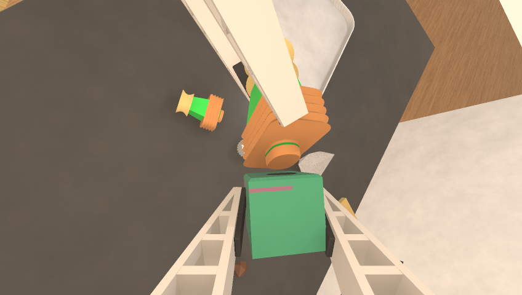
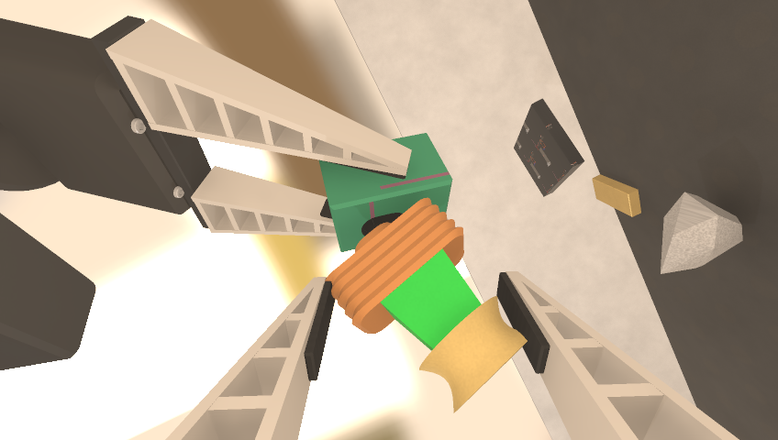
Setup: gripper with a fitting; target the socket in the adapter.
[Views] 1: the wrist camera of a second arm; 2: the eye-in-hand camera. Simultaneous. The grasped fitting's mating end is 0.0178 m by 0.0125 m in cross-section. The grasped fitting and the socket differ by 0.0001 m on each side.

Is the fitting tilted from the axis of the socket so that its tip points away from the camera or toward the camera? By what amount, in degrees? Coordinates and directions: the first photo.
toward, 21 deg
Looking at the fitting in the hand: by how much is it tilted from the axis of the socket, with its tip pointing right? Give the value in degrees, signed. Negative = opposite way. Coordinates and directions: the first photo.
4
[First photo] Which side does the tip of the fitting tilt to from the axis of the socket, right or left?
right
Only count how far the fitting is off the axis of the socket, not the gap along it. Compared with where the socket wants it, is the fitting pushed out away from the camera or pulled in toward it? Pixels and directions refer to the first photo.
Pulled in
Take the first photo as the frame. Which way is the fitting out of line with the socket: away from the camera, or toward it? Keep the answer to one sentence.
It is out of line toward the camera.
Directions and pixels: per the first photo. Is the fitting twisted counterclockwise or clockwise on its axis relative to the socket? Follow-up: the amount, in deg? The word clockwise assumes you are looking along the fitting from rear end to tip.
counterclockwise, 14 deg
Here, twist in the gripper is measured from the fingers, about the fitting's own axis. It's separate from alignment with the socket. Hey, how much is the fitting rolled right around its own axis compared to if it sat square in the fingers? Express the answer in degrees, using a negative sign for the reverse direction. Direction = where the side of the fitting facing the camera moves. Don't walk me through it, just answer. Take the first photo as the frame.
14
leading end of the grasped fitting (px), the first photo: (283, 162)
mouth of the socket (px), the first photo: (281, 173)
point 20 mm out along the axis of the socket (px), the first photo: (278, 129)
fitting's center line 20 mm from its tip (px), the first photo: (277, 122)
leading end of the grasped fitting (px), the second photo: (374, 239)
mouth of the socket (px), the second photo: (385, 225)
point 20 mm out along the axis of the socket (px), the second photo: (400, 270)
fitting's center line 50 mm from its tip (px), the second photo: (475, 351)
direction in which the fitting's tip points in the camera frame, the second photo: [-0.62, -0.63, 0.47]
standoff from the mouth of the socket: 0.50 cm
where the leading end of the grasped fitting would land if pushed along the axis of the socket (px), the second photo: (370, 228)
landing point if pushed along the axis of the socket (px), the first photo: (283, 174)
